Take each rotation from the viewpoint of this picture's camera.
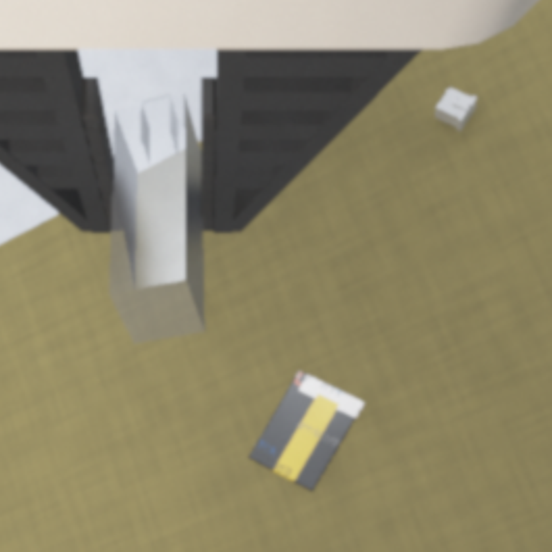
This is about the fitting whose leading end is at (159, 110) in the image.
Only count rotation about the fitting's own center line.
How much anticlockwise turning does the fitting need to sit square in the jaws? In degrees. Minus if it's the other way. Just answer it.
-14
